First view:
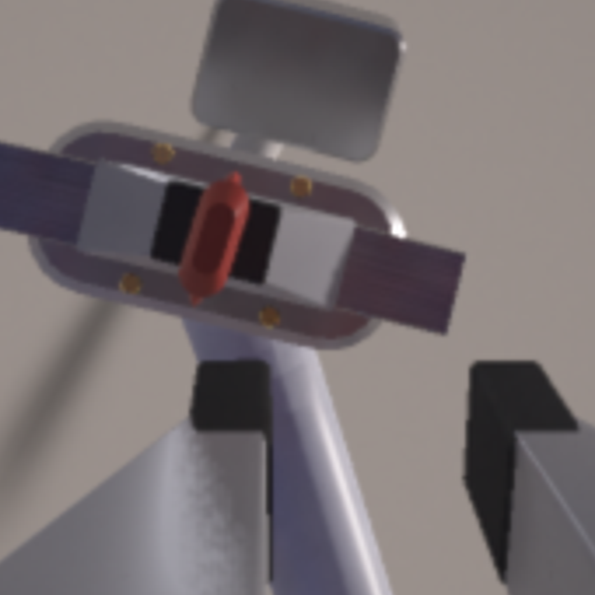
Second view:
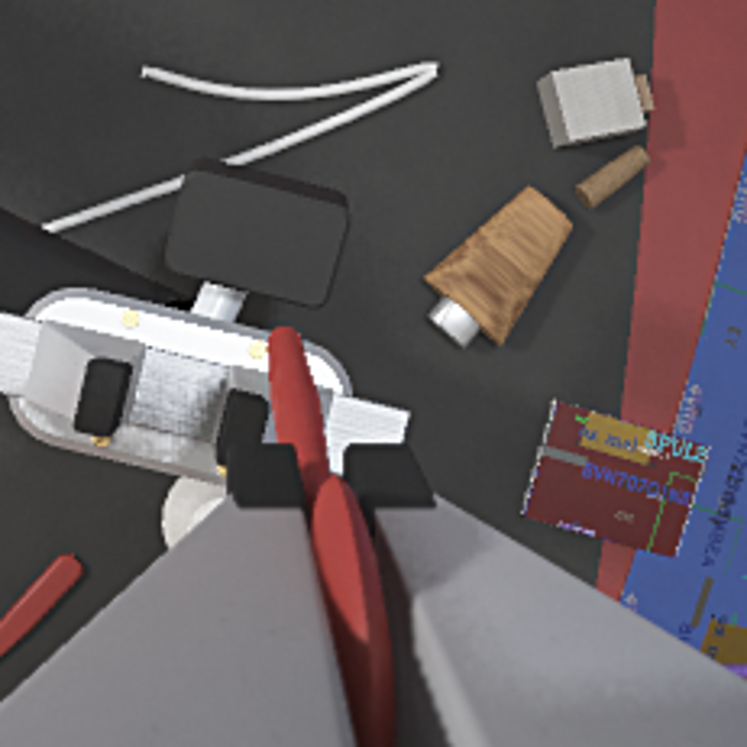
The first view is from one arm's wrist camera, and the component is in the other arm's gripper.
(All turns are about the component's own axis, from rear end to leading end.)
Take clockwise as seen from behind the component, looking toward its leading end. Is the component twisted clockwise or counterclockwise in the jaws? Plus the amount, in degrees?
4° counterclockwise
